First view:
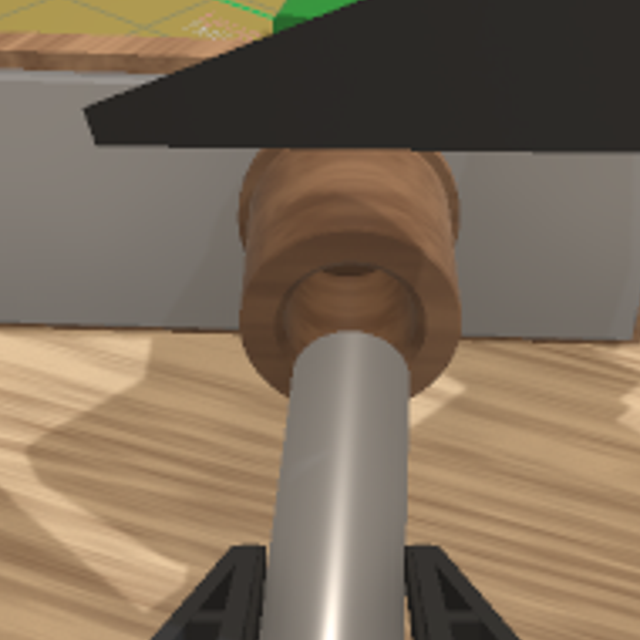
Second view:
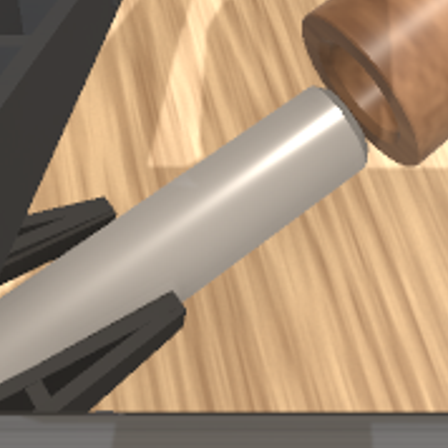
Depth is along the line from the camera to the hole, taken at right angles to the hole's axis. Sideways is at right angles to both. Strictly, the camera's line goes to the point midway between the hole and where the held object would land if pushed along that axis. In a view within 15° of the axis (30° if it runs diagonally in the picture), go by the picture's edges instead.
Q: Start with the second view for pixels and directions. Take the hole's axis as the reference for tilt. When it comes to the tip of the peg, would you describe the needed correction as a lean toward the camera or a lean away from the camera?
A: Away
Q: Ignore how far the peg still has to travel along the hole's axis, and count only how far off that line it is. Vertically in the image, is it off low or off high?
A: Low
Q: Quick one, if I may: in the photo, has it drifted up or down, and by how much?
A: Down, 3 mm
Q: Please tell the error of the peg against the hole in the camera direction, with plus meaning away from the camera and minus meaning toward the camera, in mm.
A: +5 mm
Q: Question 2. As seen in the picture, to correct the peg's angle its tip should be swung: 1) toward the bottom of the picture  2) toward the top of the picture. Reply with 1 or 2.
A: 2
